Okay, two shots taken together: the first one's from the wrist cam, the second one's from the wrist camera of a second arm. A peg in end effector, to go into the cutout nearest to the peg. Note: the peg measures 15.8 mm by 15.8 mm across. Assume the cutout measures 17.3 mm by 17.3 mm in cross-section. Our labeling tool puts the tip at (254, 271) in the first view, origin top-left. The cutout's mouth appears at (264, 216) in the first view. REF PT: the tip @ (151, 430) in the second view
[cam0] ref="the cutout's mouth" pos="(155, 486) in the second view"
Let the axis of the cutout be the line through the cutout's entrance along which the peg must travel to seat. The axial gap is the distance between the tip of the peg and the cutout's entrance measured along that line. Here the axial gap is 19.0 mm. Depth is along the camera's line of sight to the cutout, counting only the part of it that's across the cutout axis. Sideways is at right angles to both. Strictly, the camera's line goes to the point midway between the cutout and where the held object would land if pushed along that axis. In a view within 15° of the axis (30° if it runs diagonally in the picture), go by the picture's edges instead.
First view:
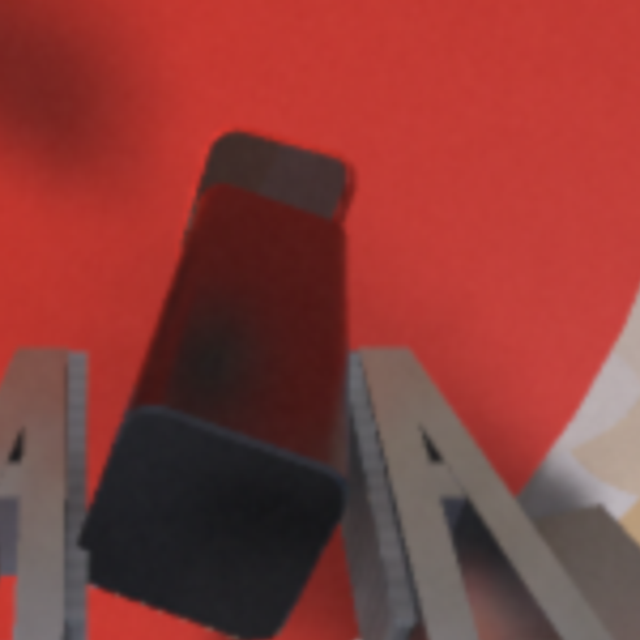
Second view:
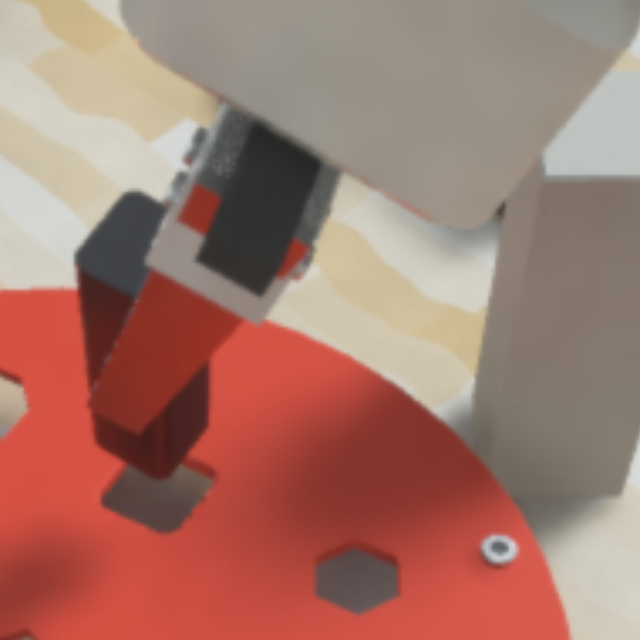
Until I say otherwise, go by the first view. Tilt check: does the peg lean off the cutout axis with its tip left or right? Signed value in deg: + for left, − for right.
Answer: -12
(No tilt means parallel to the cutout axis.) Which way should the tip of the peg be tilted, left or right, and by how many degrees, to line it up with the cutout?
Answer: Left, 12 degrees
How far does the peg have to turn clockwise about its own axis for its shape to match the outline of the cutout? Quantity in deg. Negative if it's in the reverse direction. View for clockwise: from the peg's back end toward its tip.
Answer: -2
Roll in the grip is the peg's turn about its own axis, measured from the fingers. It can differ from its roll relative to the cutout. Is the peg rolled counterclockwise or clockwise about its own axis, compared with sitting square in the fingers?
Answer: clockwise
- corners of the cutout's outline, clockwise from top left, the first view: (217, 125), (358, 164), (308, 302), (174, 267)
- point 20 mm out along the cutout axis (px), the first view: (292, 260)
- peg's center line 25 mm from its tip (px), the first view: (234, 373)
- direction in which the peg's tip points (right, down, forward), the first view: [0.19, -0.50, 0.84]
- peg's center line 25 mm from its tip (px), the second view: (148, 347)
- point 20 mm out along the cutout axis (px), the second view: (150, 409)
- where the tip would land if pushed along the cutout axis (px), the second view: (157, 502)
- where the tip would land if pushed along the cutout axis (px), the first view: (233, 228)
